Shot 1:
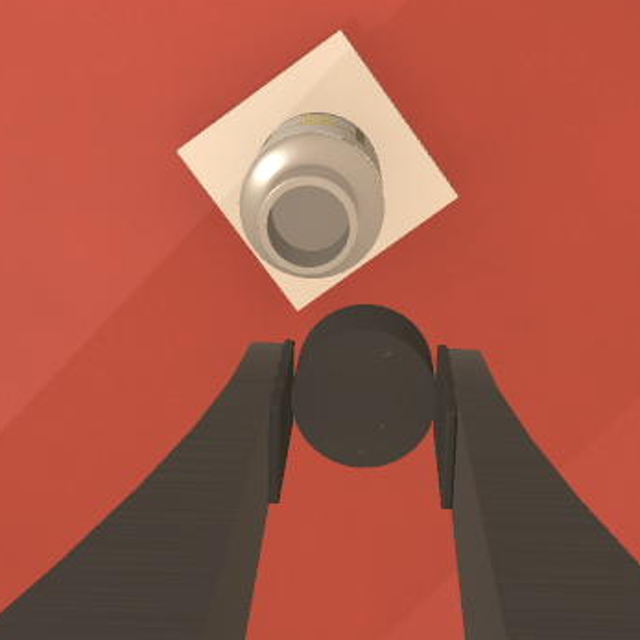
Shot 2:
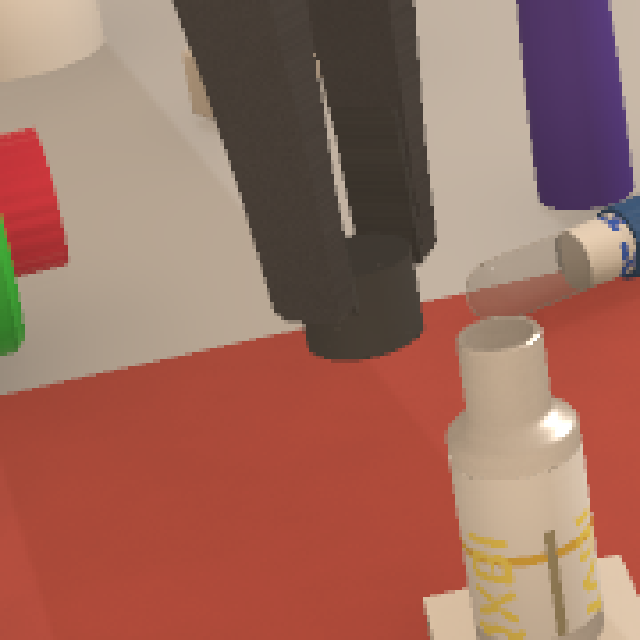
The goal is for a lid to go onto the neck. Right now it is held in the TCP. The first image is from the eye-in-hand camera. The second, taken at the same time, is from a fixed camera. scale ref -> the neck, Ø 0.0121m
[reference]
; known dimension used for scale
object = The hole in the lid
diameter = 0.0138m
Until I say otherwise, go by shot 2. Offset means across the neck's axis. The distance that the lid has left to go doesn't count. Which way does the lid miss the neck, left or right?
left

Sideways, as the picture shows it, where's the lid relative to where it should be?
Too far left

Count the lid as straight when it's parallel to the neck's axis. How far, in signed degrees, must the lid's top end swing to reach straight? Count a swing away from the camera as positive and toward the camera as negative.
-2°

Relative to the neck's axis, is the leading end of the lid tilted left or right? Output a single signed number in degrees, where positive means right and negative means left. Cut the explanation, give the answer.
0

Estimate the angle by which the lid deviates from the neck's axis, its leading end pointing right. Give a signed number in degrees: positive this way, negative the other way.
0
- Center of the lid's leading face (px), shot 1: (365, 368)
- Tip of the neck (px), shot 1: (308, 226)
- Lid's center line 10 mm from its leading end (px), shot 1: (364, 393)
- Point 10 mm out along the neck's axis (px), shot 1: (305, 241)
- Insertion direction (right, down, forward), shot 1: [-0.03, -0.25, 0.97]
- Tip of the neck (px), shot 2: (498, 333)
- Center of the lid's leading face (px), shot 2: (366, 336)
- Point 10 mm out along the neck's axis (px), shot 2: (489, 268)
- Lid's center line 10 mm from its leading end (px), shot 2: (355, 270)
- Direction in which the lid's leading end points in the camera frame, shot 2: [0.10, 0.94, 0.32]
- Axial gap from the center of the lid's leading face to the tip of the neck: 1.4 mm
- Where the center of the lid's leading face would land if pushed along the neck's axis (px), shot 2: (367, 345)
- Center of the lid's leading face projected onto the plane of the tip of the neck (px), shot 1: (365, 365)
